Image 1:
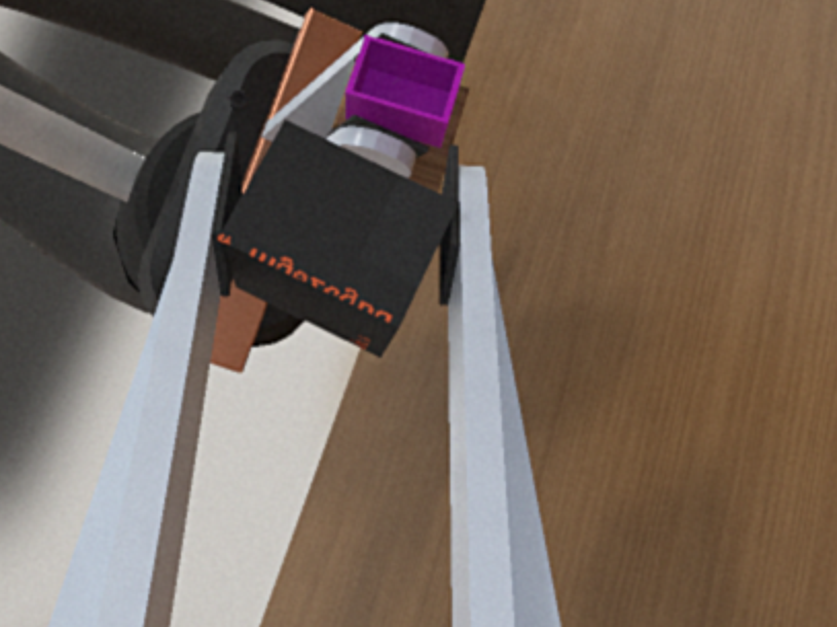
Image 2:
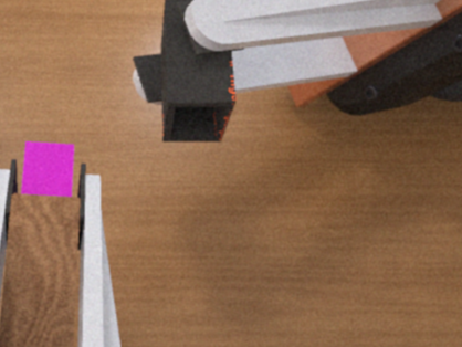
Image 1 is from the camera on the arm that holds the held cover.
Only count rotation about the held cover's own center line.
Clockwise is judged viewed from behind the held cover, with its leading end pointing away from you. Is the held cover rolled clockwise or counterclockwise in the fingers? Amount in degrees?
23.2 degrees clockwise
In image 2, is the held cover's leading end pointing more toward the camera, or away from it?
Toward
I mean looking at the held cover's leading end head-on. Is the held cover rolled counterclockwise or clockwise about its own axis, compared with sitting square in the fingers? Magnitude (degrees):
23.2 degrees counterclockwise
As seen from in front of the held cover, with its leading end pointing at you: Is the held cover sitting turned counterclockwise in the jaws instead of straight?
Yes
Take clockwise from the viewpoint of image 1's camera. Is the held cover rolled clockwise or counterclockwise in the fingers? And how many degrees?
23.2 degrees clockwise
